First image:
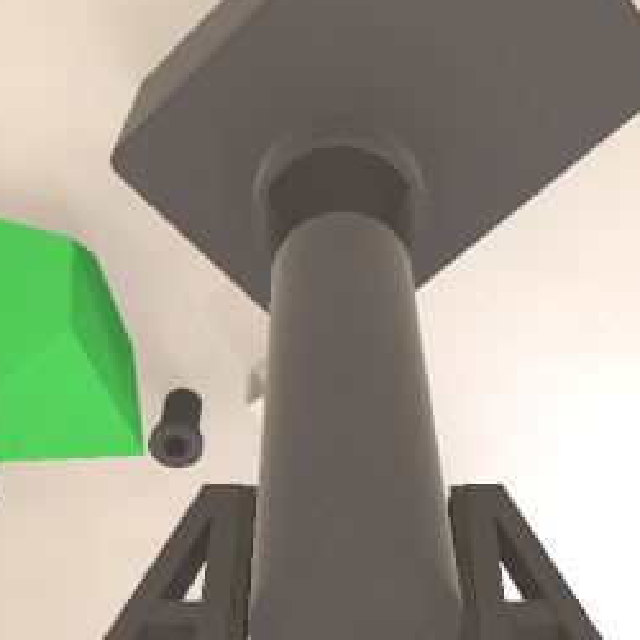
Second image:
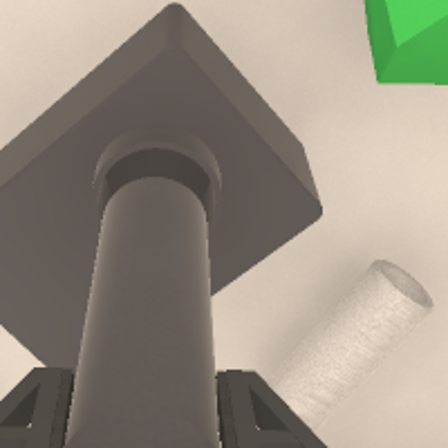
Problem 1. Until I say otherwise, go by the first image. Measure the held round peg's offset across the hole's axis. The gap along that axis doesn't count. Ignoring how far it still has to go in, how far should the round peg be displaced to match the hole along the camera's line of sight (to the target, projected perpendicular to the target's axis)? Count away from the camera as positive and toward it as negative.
-2.0 mm
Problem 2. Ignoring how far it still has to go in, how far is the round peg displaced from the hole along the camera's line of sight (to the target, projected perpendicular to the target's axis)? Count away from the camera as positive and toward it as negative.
+2.0 mm
